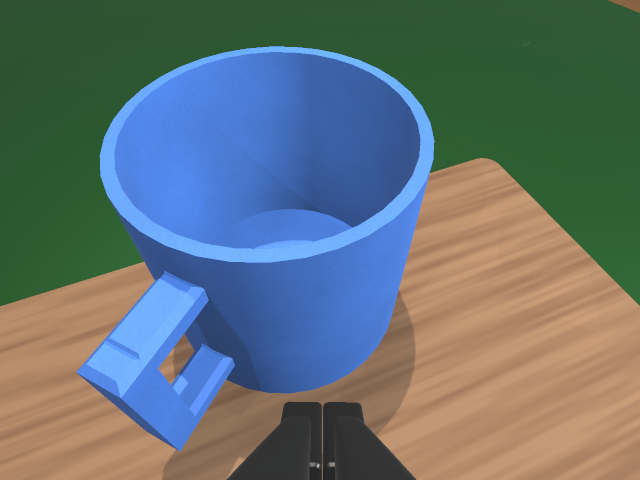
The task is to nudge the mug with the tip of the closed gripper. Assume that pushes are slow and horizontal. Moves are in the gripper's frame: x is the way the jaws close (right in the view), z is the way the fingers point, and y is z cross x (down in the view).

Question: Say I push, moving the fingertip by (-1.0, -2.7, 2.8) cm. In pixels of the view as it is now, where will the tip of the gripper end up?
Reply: (289, 297)

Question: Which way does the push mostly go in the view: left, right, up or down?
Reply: up

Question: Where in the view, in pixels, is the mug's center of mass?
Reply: (274, 250)

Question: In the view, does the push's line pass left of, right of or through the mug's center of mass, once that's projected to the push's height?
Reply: Through it

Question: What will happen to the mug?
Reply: It slides along with almost no turn.
